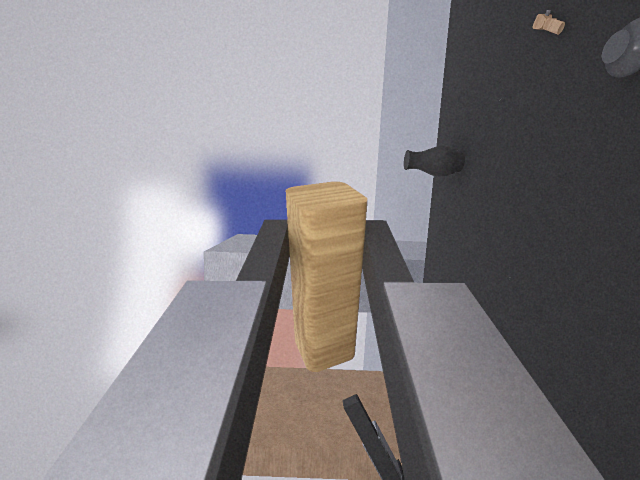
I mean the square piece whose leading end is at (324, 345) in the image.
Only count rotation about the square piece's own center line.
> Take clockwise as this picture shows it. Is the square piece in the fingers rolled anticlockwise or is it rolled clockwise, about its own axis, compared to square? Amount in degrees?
23° anticlockwise

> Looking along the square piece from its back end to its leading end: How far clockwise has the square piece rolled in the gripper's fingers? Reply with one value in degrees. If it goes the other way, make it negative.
-23

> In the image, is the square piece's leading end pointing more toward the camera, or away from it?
away

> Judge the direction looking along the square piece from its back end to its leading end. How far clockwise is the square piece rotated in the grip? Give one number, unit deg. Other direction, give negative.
-23

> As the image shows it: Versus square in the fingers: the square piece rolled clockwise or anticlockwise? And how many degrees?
23° anticlockwise
